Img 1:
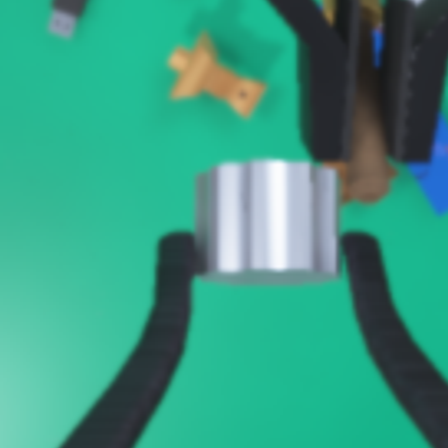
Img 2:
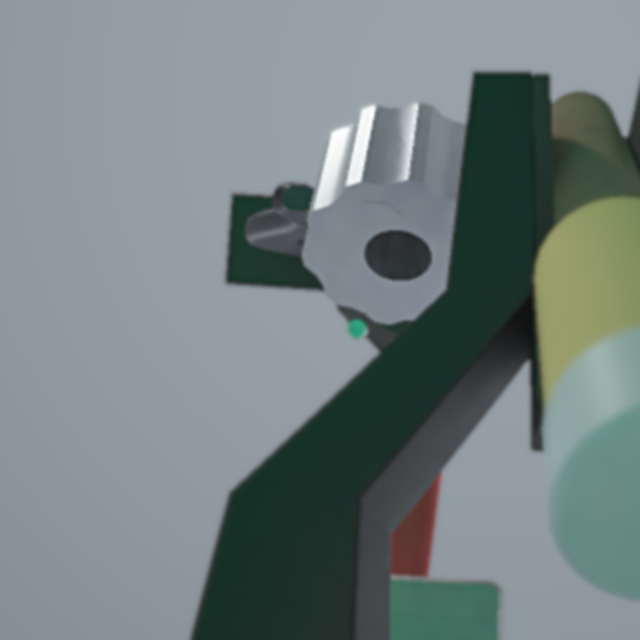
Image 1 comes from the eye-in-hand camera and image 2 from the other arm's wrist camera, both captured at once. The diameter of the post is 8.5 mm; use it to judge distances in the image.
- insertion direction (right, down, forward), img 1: [0.00, -0.86, 0.52]
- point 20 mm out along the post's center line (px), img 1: [378, 293]

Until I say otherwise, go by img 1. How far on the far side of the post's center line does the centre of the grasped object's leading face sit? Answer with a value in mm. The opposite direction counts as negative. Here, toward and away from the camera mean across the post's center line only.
-23.3

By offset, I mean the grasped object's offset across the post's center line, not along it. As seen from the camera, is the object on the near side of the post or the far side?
near
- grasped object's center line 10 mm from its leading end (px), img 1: [268, 236]

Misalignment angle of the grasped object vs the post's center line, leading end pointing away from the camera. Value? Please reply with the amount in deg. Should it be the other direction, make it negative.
-19

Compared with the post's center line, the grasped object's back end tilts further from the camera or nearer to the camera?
further
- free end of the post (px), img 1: [369, 198]
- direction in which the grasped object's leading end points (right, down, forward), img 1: [0.00, -0.98, 0.21]
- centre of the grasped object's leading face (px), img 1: [267, 177]
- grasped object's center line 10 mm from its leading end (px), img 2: [404, 207]
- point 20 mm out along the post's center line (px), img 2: [567, 83]
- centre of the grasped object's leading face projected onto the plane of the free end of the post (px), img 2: [391, 281]
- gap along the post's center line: 8.1 mm
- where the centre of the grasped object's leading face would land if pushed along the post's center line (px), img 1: [266, 138]

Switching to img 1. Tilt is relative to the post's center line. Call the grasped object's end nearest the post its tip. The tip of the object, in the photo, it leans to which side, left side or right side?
right

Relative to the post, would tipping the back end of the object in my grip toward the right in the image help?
Yes
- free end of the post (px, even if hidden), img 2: [578, 123]
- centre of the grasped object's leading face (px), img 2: [397, 256]
